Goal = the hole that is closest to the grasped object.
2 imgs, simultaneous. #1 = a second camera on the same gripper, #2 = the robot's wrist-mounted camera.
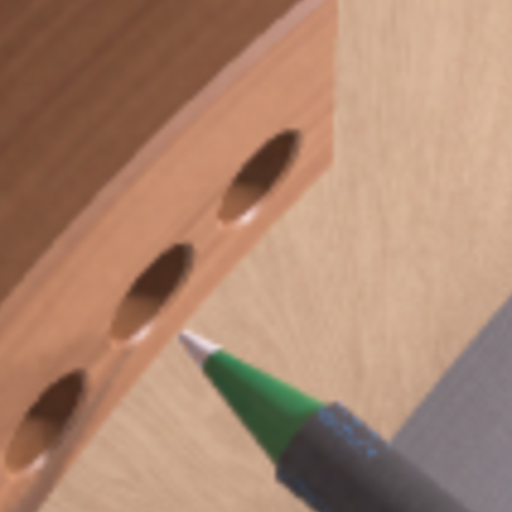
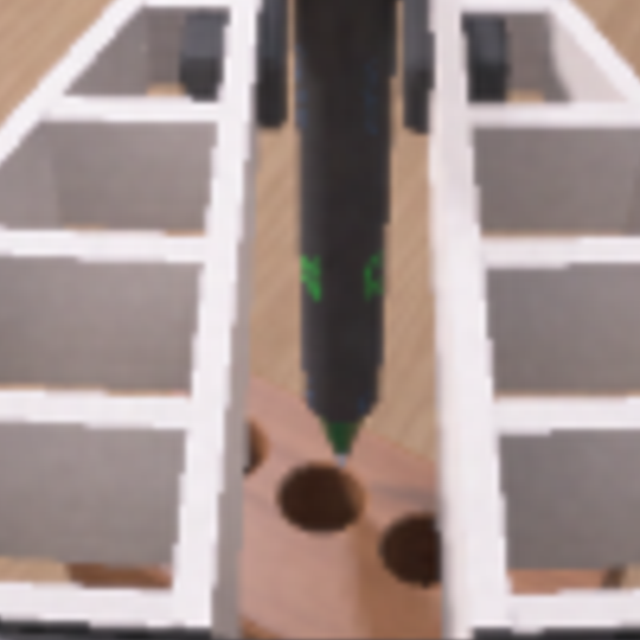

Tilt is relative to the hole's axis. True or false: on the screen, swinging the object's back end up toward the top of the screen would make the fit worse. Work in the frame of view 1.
False

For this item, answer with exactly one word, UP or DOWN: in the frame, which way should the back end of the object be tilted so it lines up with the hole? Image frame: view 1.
UP

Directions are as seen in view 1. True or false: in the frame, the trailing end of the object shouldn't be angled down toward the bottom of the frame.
True

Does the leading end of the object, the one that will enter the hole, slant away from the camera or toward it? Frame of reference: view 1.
away

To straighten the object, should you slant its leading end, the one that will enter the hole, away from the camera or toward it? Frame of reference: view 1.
toward

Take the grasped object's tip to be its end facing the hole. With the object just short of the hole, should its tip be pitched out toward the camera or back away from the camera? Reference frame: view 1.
Out toward the camera

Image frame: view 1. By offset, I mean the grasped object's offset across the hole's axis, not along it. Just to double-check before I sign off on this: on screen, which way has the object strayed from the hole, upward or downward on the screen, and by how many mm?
Downward, 1.2 mm

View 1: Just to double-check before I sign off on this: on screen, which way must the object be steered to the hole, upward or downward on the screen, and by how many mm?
Upward, 1.2 mm

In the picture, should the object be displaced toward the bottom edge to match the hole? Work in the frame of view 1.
No

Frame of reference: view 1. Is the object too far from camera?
Yes

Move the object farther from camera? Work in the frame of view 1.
No

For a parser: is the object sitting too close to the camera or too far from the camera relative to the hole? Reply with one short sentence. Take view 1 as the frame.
It is too far from the camera.
